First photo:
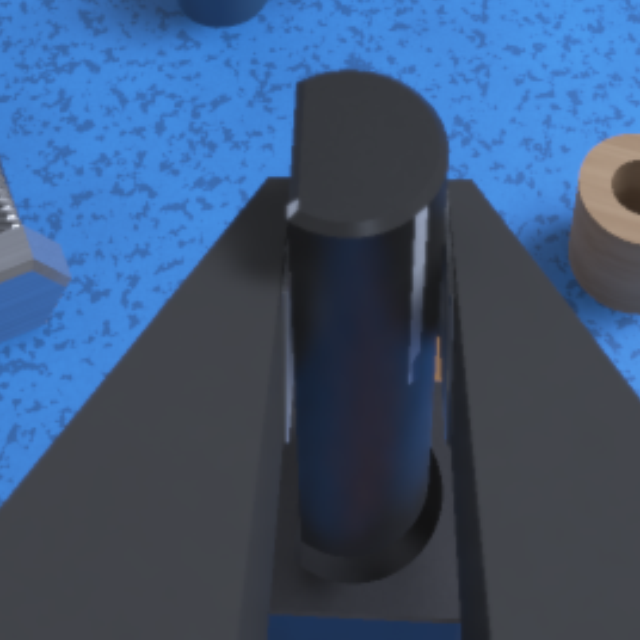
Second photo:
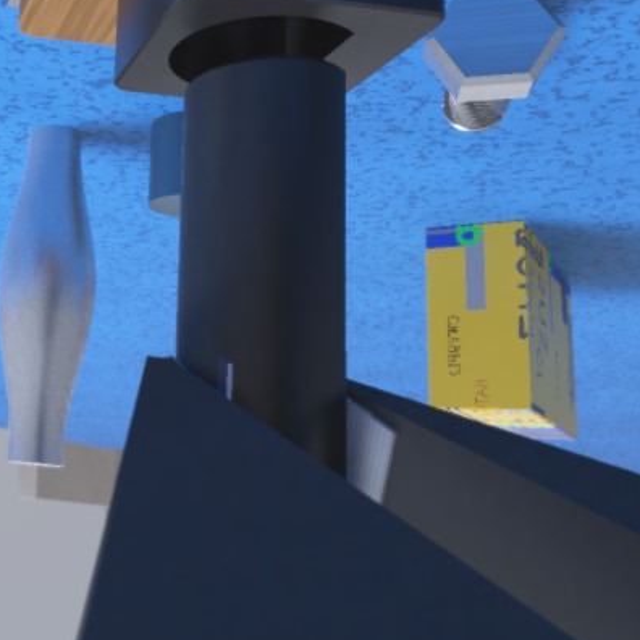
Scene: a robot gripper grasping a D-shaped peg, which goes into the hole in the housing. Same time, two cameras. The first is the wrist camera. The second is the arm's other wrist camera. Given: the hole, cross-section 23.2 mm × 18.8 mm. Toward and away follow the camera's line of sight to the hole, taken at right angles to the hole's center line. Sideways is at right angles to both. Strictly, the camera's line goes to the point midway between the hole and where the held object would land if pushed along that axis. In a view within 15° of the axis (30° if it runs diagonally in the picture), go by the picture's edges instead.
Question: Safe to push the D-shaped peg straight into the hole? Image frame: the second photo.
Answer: Yes. It's lined up and straight, so push it straight in.
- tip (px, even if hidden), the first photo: (349, 477)
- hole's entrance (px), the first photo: (354, 488)
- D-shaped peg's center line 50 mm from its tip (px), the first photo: (349, 253)
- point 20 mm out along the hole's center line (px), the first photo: (354, 410)
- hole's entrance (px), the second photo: (262, 57)
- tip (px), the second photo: (268, 85)
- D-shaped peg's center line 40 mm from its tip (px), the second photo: (263, 401)
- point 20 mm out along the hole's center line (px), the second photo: (259, 207)
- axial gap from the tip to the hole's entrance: 3.9 mm
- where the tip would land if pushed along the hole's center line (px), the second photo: (268, 57)
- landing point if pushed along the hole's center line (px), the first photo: (349, 492)
